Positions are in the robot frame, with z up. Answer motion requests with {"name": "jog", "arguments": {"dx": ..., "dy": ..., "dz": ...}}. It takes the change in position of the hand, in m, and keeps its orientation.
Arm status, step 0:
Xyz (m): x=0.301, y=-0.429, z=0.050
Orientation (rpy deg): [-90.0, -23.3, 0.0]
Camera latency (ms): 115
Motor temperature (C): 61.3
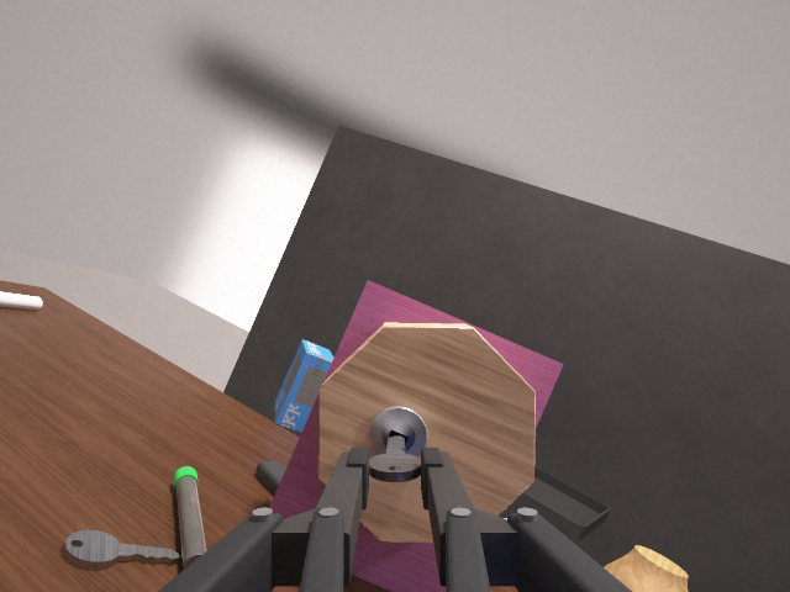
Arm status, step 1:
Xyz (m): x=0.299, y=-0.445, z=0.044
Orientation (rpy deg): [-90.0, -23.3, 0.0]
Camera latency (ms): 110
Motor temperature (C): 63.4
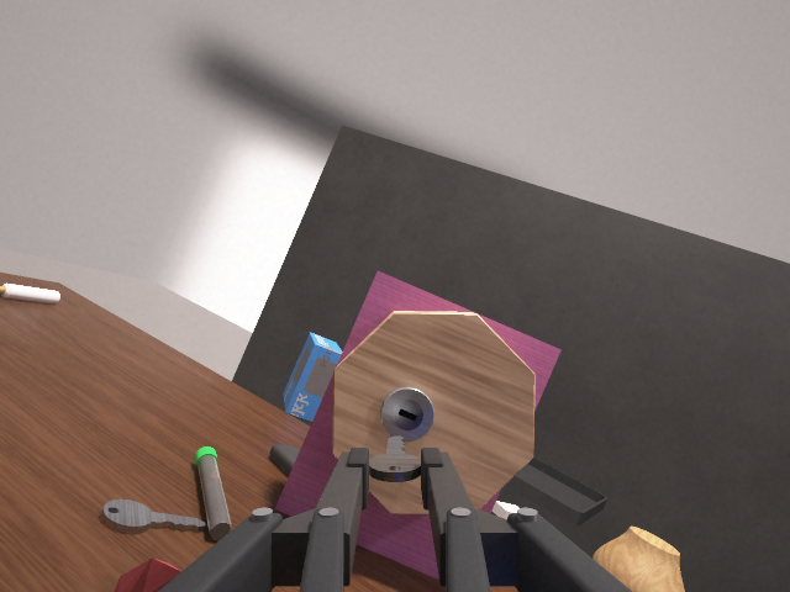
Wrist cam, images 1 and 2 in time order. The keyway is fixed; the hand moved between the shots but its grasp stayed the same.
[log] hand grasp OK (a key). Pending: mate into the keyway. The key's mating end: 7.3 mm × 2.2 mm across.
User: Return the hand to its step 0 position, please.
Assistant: {"name": "jog", "arguments": {"dx": 0.002, "dy": 0.016, "dz": 0.006}}
